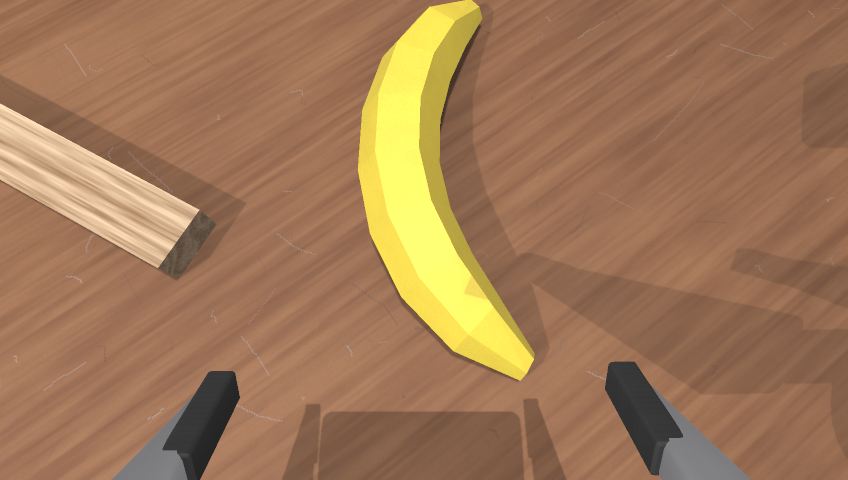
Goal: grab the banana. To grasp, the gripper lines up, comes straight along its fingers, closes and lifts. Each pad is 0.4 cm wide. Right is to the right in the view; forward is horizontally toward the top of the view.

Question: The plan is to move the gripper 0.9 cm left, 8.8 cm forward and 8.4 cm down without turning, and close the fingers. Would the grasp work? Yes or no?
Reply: Yes

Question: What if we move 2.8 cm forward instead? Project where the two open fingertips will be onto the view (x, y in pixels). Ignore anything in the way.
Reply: [253, 250] and [591, 243]

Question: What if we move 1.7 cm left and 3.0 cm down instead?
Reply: [214, 386] and [500, 380]

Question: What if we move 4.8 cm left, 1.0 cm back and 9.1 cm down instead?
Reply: [192, 417] and [393, 412]

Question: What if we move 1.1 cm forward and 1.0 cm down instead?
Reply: [259, 336] and [585, 328]

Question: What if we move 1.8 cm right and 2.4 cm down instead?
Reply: [346, 386] and [645, 379]

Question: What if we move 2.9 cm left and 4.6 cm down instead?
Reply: [194, 387] and [450, 381]

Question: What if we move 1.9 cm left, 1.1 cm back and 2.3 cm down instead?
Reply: [188, 432] and [498, 424]
